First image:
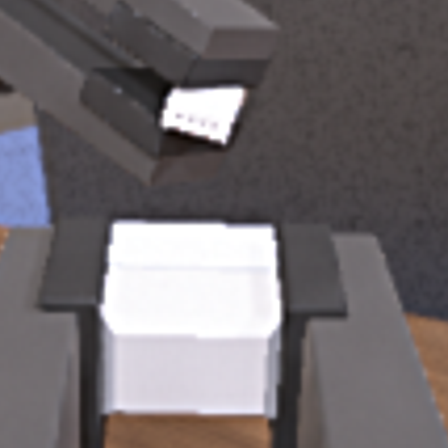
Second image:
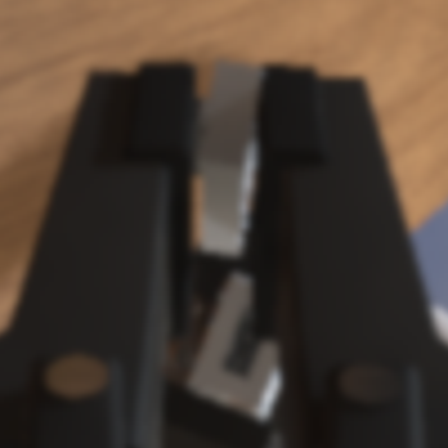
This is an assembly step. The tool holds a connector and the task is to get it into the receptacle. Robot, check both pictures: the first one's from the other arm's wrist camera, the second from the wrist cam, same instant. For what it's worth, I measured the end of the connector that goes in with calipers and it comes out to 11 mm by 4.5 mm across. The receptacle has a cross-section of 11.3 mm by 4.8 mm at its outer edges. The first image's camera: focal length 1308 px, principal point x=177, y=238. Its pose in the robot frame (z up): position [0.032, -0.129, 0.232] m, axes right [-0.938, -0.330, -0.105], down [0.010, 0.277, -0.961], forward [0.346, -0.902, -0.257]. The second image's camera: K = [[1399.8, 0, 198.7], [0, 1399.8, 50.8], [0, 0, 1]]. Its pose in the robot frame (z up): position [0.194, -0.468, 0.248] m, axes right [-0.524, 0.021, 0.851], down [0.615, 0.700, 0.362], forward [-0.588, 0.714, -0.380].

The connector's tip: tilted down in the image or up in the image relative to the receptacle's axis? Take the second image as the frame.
Down
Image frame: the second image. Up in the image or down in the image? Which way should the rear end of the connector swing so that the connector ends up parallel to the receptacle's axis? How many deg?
Down, 8°
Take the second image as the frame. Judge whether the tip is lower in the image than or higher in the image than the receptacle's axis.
Higher
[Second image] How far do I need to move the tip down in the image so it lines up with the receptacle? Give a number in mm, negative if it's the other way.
1.9
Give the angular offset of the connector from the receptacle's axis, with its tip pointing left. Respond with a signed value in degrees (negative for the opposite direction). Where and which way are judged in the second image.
1
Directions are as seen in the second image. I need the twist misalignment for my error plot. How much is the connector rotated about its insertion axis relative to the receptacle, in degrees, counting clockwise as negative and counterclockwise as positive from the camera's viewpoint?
13°
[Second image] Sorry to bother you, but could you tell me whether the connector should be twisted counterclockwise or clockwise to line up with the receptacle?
Clockwise
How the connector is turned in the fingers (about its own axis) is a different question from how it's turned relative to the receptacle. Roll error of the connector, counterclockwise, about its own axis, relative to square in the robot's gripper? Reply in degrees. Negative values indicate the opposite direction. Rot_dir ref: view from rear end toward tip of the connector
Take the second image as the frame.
-7
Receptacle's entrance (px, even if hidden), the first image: x=191, y=271
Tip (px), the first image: x=196, y=121
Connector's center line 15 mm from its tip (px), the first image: x=208, y=94
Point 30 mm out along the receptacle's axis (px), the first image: x=193, y=175
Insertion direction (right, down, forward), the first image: [-0.02, 0.44, -0.90]
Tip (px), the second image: x=226, y=211
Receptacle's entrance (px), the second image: x=246, y=341
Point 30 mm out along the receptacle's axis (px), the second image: x=249, y=294
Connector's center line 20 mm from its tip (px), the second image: x=230, y=131
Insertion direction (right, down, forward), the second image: [0.01, 0.41, 0.91]
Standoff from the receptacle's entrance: 62.0 mm
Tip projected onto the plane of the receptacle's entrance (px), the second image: x=224, y=329
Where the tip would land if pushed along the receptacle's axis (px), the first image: x=194, y=298
